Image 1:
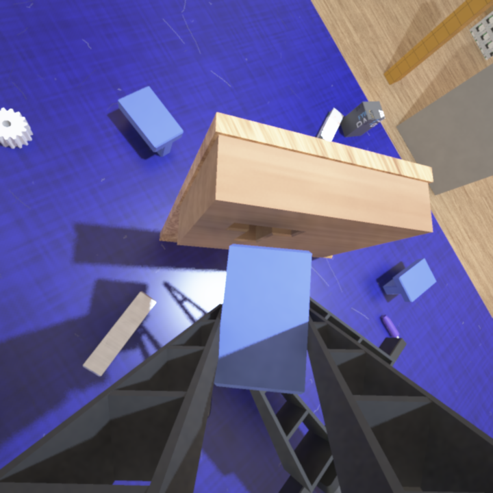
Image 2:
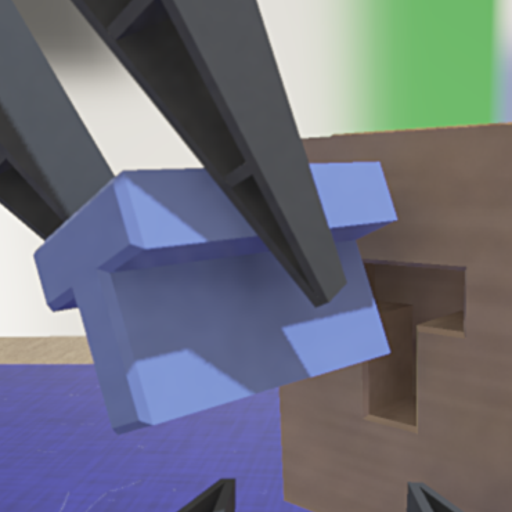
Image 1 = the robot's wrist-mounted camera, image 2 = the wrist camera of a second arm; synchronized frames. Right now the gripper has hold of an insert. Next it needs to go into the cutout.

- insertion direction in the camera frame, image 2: [0.67, -0.19, 0.72]
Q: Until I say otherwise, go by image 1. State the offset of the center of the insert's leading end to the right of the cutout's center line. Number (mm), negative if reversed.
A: 6.0
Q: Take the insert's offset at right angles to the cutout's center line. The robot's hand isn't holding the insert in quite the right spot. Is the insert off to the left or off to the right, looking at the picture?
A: It's off to the right.
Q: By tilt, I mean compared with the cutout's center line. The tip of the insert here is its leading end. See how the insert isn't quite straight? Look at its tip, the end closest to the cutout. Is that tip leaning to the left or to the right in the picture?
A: Right
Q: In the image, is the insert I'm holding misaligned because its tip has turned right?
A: Yes
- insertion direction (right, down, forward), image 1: [0.02, -0.98, 0.21]
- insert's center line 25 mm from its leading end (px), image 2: (249, 294)
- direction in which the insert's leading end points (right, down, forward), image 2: [0.73, -0.18, 0.67]
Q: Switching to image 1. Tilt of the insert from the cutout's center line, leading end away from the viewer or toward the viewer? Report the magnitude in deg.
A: 2° away
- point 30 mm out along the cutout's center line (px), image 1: (255, 294)
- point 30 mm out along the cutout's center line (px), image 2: (293, 379)
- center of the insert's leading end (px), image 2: (348, 276)
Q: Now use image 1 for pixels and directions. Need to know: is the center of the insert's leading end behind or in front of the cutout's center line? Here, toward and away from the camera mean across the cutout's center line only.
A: in front
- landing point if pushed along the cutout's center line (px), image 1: (269, 227)
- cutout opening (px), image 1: (256, 235)
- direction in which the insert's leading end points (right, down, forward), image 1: [0.09, -0.97, 0.24]
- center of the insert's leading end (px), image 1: (268, 254)
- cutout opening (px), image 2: (389, 345)
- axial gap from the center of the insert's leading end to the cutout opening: 12.6 mm
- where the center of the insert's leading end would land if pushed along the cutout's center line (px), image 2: (386, 268)
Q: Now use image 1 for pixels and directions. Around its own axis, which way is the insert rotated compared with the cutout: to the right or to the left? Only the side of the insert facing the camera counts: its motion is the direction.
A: left
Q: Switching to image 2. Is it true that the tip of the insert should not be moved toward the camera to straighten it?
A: Yes
